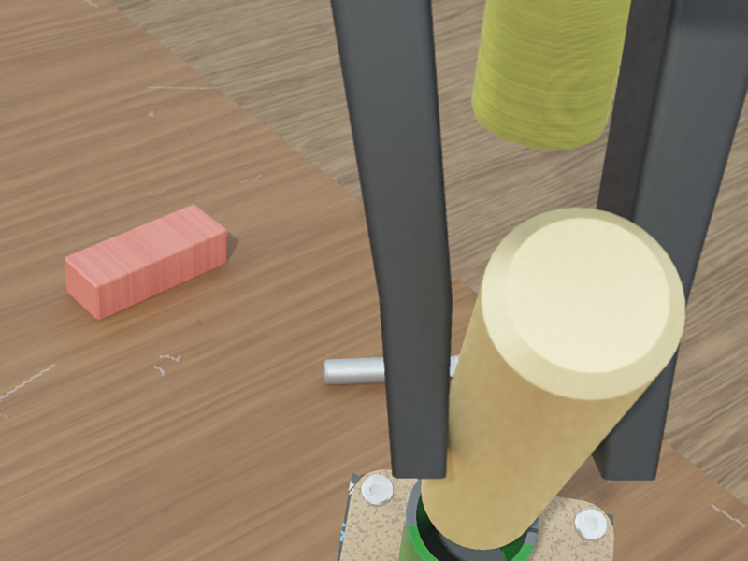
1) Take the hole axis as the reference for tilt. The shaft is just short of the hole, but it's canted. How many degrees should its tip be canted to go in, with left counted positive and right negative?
-3°

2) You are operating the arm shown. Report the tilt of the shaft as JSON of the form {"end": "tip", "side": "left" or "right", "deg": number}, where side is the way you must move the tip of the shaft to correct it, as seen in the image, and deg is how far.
{"end": "tip", "side": "right", "deg": 3}

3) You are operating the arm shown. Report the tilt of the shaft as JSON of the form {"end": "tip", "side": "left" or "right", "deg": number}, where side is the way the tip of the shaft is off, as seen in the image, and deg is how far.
{"end": "tip", "side": "left", "deg": 3}

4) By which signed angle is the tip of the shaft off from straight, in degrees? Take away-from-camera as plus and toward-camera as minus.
+7°

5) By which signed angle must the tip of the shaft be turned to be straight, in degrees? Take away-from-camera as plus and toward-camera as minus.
-7°

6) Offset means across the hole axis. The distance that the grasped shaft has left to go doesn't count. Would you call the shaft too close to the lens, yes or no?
Yes

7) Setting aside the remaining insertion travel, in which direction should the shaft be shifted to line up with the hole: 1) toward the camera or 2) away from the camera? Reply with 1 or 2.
2
